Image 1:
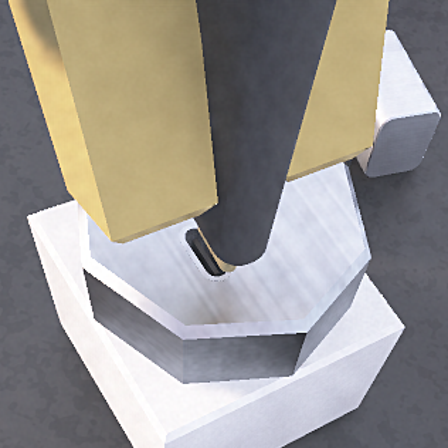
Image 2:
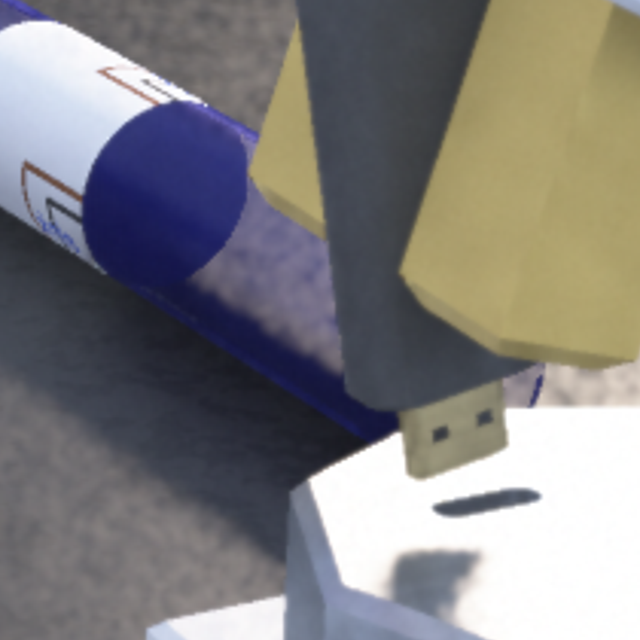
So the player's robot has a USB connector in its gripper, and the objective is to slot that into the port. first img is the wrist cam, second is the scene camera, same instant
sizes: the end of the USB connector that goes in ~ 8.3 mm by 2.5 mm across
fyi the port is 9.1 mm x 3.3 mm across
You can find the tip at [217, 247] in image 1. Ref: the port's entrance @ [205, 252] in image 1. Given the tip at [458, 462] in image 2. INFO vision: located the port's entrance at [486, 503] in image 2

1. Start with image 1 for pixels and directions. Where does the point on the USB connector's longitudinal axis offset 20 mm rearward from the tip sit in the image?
[233, 135]
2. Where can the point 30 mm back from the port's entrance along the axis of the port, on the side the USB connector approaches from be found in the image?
[217, 29]
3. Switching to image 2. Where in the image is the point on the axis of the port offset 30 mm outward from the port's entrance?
[512, 108]
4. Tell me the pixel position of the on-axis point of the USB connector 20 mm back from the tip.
[427, 203]
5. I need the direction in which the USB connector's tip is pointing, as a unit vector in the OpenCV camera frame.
[0.16, 0.92, 0.35]
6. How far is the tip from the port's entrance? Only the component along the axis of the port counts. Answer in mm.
3.7 mm
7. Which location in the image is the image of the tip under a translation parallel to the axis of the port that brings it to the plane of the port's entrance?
[455, 509]
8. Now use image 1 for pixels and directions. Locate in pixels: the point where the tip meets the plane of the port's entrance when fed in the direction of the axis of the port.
[215, 266]
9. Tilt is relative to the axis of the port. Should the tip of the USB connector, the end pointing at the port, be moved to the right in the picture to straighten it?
Yes
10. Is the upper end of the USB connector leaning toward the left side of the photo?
No
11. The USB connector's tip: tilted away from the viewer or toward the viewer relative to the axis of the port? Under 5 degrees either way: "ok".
Away
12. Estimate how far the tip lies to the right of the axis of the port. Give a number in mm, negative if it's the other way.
1.5
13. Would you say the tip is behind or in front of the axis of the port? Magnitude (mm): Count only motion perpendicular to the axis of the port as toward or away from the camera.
2.2 mm in front
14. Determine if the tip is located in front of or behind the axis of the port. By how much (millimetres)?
2.2 mm in front
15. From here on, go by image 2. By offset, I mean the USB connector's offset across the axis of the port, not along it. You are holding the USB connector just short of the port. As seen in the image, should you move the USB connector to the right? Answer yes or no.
Yes
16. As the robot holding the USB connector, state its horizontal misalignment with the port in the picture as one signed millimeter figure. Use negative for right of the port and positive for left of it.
+2.2 mm
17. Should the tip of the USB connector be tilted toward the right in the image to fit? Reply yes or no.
no
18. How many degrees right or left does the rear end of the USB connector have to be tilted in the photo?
9° right.
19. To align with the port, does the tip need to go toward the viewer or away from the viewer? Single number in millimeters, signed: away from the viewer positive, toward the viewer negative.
1.6
